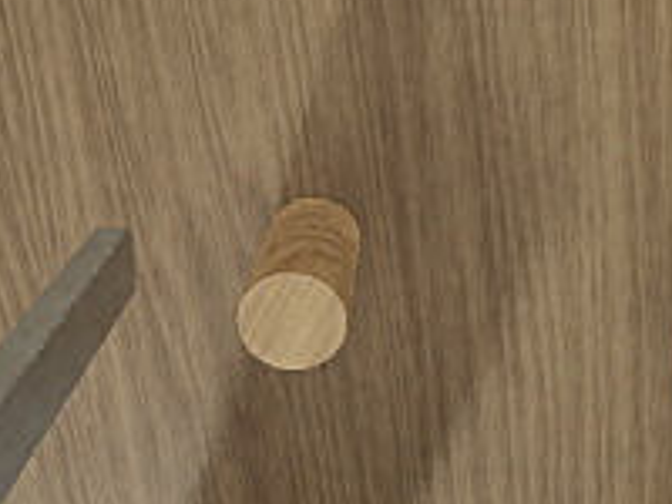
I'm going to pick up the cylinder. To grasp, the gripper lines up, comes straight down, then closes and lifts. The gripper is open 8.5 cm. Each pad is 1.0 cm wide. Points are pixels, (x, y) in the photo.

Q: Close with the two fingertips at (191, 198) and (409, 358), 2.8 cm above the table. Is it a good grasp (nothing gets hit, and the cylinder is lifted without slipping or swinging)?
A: Yes
